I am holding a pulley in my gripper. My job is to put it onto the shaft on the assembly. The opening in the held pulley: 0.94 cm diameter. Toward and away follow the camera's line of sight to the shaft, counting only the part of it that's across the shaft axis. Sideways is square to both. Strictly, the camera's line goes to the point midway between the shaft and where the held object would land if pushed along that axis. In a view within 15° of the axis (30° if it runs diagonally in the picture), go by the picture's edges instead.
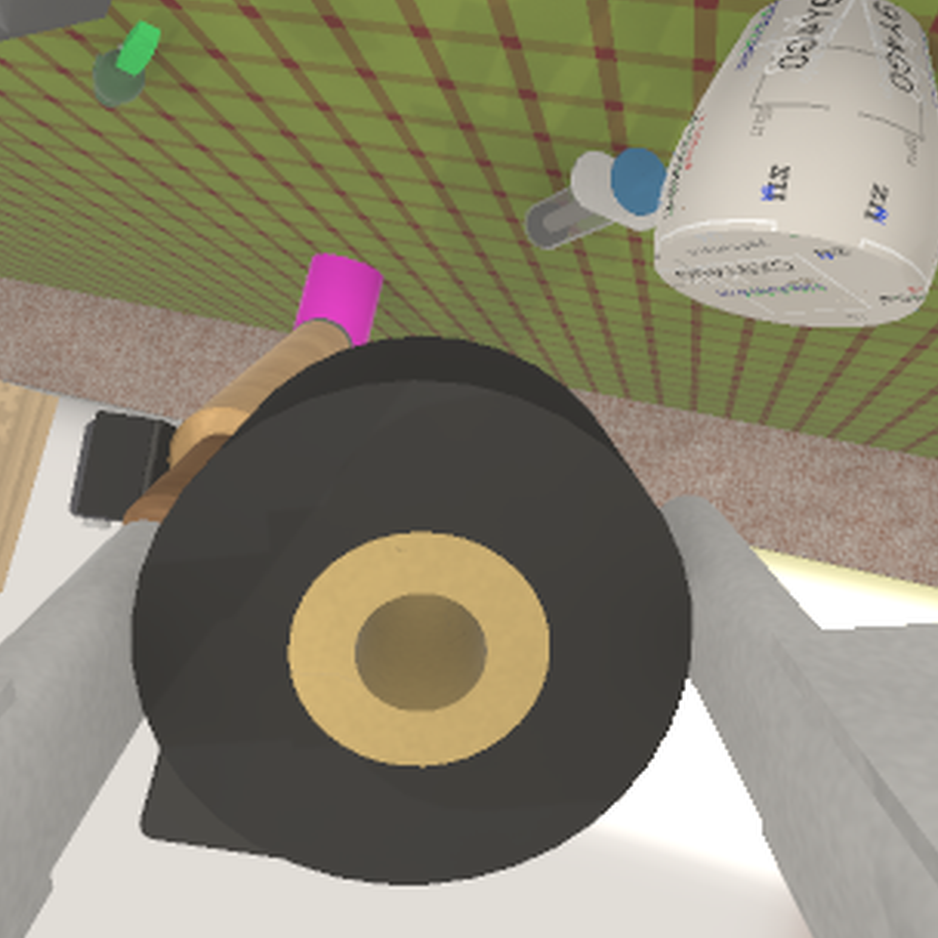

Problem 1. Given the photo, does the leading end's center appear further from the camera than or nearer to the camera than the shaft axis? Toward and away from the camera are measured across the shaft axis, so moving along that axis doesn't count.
nearer

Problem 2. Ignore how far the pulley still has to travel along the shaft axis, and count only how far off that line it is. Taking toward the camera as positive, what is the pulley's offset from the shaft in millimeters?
14.8 mm

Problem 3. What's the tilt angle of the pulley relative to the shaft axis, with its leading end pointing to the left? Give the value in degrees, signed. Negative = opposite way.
0

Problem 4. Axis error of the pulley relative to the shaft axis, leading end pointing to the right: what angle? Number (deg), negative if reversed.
0
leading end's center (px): (426, 545)
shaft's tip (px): (159, 536)
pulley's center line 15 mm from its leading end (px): (423, 617)
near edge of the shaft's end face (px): (171, 511)
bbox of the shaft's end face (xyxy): [129, 508, 190, 563]
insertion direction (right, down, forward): [-0.09, -0.26, 0.96]
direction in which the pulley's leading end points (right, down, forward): [-0.10, -0.27, 0.96]
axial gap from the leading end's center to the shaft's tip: 10.8 mm
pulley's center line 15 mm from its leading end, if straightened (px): (422, 617)
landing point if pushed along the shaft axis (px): (429, 507)
